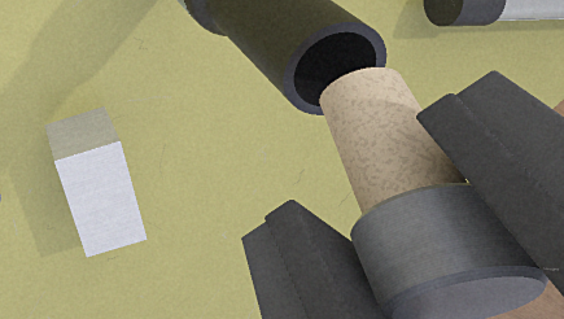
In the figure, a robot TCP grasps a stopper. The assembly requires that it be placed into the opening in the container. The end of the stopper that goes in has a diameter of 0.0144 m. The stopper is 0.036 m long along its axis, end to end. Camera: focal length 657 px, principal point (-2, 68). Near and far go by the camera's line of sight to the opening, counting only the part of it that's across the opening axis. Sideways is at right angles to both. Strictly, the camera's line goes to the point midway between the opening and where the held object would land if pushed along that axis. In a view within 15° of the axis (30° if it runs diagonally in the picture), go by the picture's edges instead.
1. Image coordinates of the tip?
(360, 91)

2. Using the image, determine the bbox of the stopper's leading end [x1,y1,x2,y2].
[319, 67, 401, 114]

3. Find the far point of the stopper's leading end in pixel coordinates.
(379, 104)

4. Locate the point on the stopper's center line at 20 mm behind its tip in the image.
(412, 197)

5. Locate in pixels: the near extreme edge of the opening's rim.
(308, 48)

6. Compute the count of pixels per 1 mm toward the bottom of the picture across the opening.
5.8

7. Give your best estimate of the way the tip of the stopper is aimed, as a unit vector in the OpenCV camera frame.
[-0.04, -0.77, 0.64]

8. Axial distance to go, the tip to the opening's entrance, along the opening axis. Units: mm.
9 mm

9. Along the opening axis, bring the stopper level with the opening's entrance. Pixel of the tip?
(331, 67)

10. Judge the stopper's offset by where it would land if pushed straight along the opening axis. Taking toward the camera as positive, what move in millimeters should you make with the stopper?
-1 mm

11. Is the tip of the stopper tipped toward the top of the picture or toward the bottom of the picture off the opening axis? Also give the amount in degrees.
19 deg up

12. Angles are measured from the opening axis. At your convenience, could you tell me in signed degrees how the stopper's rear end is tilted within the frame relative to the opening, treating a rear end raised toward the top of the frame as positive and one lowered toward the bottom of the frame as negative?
-19°
